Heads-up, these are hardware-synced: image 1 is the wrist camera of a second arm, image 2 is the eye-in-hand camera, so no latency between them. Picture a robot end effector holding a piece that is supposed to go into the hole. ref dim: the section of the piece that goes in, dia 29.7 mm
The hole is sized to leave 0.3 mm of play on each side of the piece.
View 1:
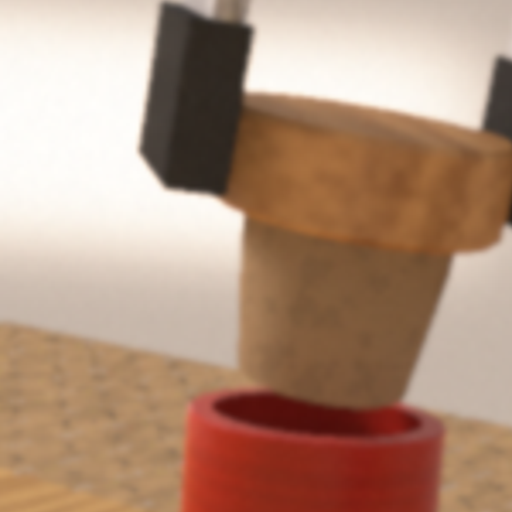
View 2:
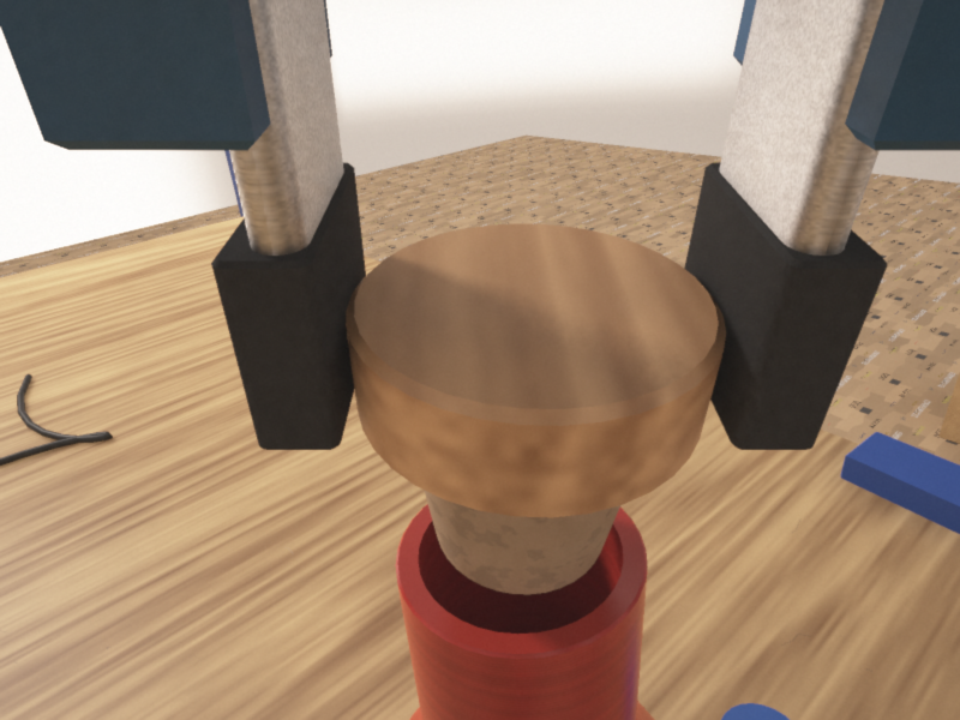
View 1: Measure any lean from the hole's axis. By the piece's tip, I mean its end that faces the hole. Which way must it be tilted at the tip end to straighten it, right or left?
right
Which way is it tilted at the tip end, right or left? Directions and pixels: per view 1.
left
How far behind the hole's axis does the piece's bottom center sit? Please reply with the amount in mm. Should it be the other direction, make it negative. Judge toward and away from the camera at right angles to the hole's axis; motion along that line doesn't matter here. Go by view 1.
0.1
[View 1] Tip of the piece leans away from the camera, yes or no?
Yes
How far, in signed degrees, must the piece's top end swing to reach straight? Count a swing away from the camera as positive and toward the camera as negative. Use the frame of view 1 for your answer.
+6°
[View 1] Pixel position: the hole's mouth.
(316, 413)
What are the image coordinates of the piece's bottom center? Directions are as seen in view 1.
(321, 377)
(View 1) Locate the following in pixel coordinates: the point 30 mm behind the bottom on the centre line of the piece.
(360, 172)
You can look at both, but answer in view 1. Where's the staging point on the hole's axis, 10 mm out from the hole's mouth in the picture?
(322, 344)
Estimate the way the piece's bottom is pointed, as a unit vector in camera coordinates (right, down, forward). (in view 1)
[-0.17, 0.96, 0.22]
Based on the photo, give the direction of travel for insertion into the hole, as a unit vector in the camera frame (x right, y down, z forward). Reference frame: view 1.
[-0.07, 0.99, 0.12]
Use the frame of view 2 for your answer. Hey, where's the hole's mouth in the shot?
(519, 547)
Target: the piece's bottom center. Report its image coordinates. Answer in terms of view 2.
(519, 521)
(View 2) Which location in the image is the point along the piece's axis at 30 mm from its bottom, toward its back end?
(529, 351)
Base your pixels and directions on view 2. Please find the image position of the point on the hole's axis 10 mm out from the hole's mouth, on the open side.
(516, 495)
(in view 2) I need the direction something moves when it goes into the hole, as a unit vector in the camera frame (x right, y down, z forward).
[0.07, 0.88, 0.48]
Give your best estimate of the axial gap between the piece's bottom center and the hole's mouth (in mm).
5.1 mm
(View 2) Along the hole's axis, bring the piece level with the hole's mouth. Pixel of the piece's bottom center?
(521, 547)
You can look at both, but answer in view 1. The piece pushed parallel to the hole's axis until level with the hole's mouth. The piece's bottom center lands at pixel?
(318, 413)
